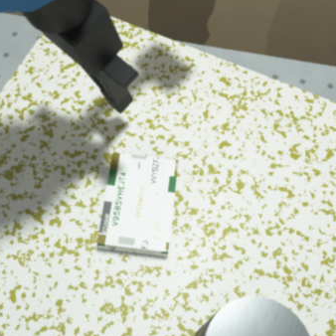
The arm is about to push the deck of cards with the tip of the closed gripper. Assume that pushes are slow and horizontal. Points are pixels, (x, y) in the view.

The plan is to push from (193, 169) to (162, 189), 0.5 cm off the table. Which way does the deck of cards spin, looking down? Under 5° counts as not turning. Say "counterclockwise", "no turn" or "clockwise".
counterclockwise
